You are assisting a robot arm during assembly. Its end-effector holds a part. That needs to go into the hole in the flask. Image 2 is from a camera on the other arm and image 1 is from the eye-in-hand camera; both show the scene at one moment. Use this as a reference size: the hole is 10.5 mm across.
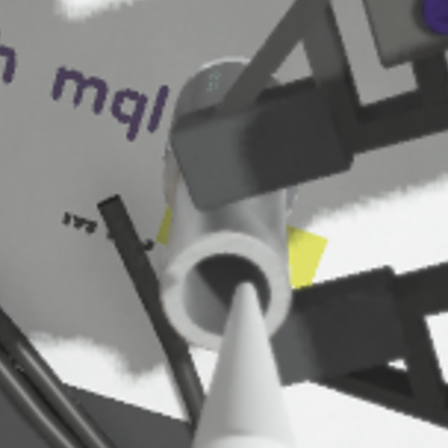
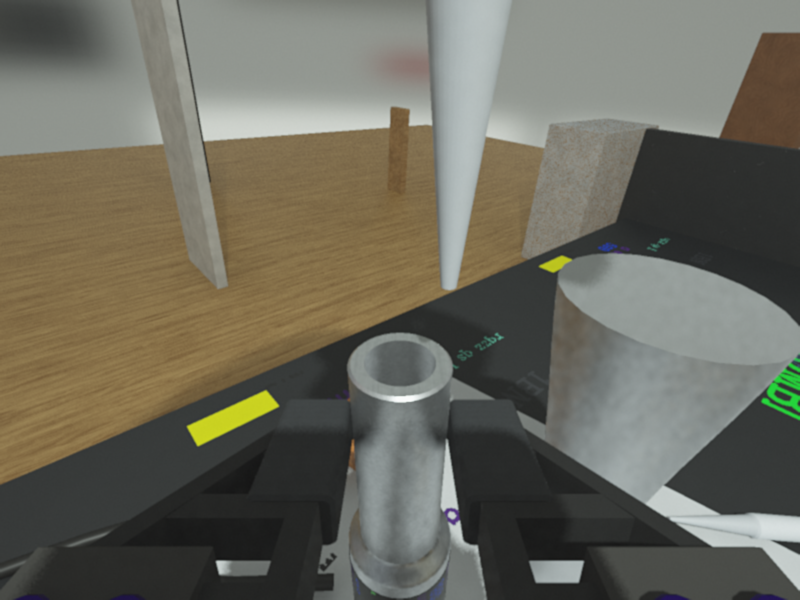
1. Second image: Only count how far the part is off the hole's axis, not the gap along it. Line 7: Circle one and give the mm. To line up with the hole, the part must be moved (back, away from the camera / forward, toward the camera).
Back, away from the camera, 4.0 mm
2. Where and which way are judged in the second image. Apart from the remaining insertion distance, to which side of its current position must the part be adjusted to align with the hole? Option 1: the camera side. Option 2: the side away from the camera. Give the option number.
2
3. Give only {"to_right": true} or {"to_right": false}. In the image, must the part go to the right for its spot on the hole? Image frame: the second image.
{"to_right": false}
